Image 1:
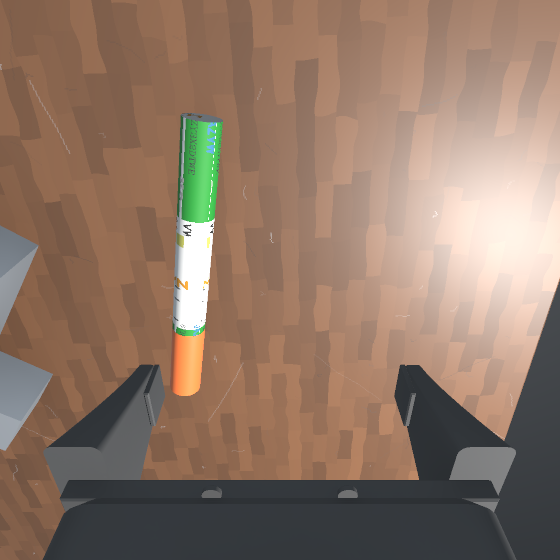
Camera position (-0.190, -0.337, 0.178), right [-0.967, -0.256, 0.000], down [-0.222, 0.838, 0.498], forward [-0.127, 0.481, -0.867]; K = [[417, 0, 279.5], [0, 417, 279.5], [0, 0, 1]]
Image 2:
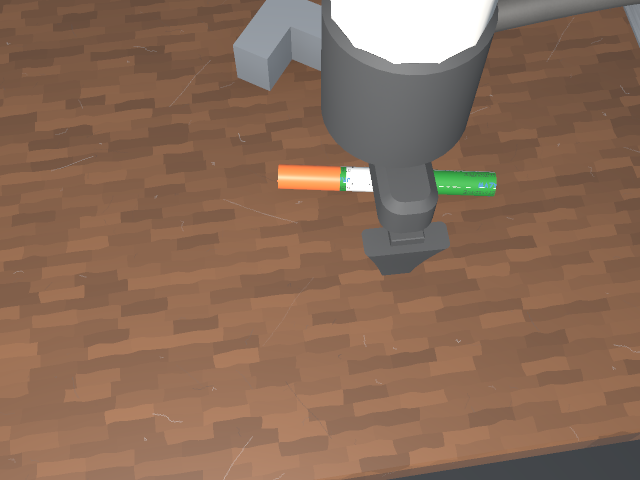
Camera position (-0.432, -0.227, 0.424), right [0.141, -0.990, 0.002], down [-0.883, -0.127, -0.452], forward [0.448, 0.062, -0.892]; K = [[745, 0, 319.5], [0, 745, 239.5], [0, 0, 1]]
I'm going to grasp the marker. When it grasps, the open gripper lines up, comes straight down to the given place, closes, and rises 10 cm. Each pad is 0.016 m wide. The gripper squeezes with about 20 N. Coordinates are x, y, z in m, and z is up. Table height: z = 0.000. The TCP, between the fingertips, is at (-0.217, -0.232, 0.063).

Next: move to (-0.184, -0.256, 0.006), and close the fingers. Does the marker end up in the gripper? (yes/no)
yes

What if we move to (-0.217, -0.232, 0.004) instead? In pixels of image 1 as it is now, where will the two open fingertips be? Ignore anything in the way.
(192, 294) and (367, 294)

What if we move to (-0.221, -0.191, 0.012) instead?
(184, 368) and (349, 368)

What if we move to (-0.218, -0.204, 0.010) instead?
(182, 346) and (351, 347)

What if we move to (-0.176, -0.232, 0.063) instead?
(46, 357) and (289, 358)

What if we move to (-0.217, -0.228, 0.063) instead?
(159, 388) and (390, 388)

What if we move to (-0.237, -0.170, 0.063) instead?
(190, 489) and (383, 489)
